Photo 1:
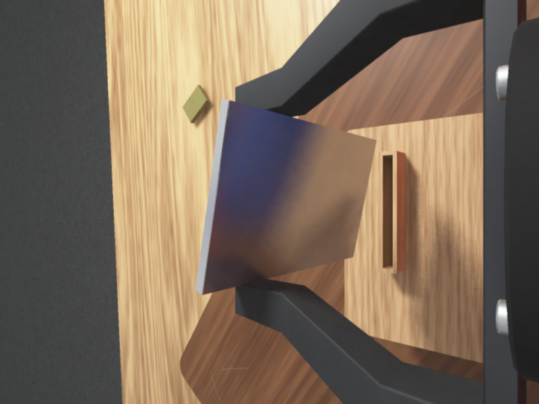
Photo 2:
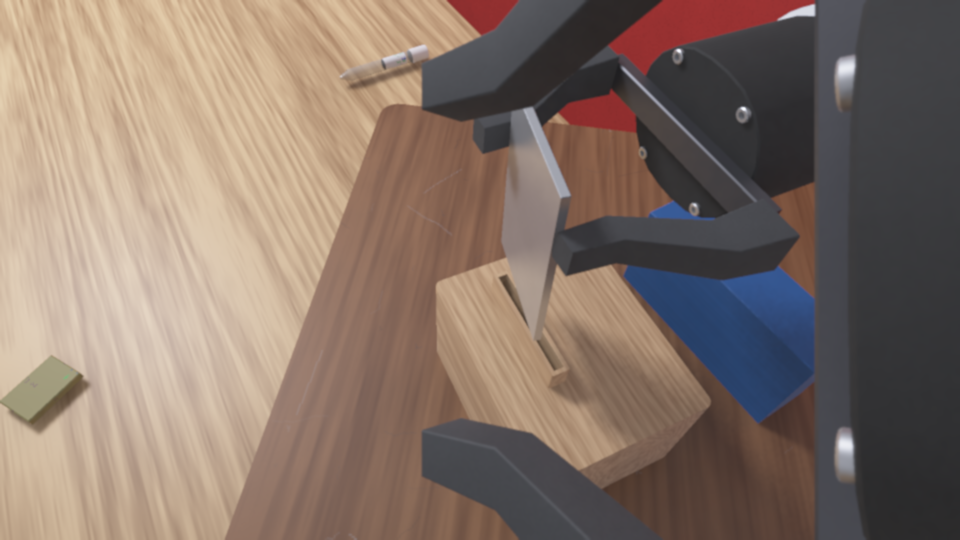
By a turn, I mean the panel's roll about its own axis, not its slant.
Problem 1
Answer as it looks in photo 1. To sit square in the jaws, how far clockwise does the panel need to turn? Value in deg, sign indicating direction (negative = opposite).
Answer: -12.4
